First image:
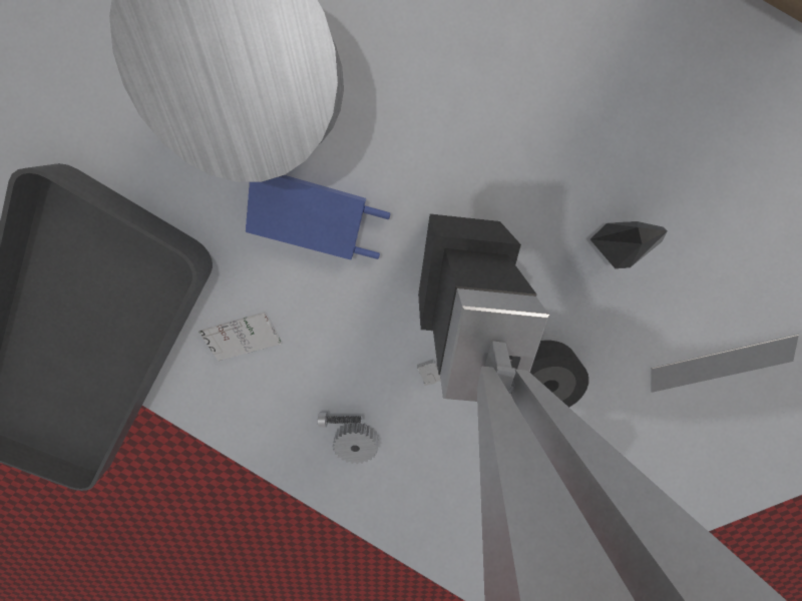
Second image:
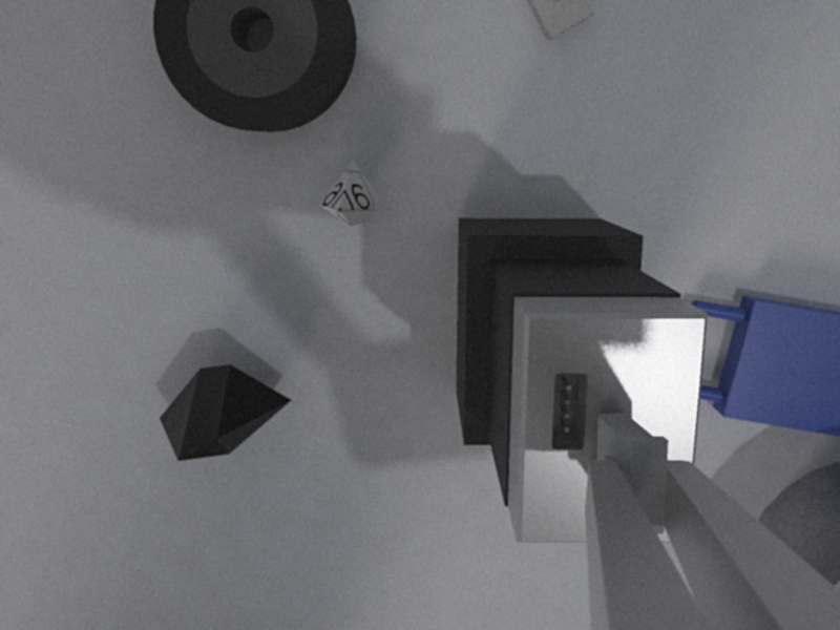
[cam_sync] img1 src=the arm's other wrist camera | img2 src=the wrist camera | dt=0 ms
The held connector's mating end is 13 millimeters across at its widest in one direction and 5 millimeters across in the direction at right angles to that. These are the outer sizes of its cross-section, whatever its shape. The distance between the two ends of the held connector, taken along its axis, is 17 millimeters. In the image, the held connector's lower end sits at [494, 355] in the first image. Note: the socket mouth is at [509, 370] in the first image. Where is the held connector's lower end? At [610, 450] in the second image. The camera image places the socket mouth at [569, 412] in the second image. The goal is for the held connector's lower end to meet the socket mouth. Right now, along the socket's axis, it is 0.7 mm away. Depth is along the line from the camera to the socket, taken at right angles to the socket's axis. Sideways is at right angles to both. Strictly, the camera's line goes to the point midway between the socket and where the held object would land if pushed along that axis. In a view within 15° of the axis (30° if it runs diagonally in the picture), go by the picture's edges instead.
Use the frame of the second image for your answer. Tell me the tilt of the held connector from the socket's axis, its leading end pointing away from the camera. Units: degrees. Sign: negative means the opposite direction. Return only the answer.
0.2
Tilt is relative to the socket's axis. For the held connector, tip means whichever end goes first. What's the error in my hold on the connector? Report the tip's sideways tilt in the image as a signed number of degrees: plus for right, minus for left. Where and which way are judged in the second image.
-5.8°
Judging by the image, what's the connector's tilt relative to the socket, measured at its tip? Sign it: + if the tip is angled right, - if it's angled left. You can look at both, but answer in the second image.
-5.8°
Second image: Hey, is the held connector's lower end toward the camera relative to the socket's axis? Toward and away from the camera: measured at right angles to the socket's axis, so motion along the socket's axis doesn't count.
No
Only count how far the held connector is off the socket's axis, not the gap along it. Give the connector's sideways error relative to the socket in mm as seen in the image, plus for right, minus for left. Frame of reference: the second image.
+2.7 mm
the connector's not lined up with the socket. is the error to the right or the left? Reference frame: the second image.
to the right
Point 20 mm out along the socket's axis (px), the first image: [525, 410]
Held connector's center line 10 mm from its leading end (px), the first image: [498, 374]
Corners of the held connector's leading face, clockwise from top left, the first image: [491, 340], [506, 342], [497, 370], [483, 368]
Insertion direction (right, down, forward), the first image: [0.01, -0.46, 0.89]
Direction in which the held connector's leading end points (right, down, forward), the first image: [0.10, -0.50, 0.86]
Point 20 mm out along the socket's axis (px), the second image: [596, 460]
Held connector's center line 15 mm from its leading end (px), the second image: [644, 484]
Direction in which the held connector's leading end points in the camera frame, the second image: [-0.08, -0.16, 0.98]
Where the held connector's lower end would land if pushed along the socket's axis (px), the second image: [609, 448]
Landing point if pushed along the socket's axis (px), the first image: [494, 354]
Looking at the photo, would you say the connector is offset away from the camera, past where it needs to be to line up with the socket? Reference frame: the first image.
No
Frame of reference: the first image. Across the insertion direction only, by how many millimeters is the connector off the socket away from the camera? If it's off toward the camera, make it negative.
-9.2 mm
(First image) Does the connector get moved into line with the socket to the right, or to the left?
right
